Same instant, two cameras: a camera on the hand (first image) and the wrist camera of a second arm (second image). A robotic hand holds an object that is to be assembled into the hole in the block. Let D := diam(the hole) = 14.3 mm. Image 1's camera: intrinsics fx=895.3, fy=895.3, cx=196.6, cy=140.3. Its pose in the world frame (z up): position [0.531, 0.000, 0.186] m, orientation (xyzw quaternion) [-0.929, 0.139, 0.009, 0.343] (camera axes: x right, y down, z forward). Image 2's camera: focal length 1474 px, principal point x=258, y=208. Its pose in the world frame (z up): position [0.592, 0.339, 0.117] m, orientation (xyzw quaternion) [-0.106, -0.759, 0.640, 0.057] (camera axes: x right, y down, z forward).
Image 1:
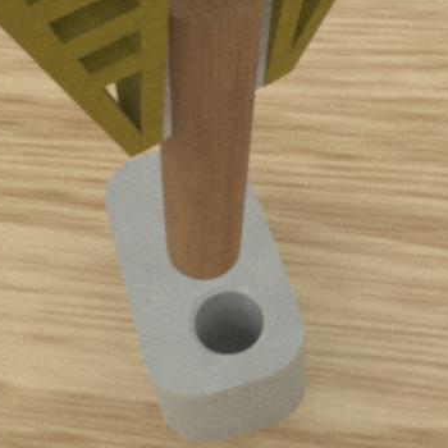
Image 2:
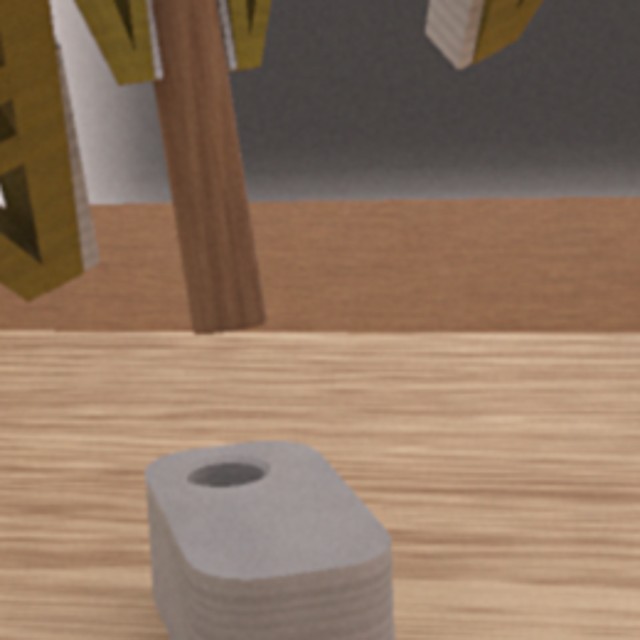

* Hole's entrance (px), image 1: x=228, y=319
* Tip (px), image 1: x=203, y=245
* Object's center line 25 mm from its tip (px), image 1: x=204, y=176
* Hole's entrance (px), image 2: x=226, y=470
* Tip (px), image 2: x=230, y=327
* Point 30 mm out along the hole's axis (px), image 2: x=217, y=310
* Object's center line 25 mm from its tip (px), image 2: x=208, y=189
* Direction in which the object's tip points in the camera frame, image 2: [0.16, 0.99, 0.04]
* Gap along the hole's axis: 27 mm
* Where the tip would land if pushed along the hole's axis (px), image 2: x=238, y=471
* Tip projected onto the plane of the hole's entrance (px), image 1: x=217, y=318

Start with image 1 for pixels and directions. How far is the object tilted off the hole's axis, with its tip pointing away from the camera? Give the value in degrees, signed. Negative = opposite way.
8

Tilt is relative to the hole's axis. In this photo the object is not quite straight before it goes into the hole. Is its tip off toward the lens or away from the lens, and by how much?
Away from the lens, 8°

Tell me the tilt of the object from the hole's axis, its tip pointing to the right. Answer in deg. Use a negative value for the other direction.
-5

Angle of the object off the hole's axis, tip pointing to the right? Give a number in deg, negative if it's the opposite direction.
-5

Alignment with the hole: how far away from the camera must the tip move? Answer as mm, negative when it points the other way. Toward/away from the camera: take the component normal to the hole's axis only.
-1

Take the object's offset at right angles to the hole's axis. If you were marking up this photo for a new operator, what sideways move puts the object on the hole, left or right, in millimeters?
Right, 2 mm

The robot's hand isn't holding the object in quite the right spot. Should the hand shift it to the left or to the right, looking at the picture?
It should shift it to the right.

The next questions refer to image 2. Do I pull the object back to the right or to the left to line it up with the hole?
left

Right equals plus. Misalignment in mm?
2 mm
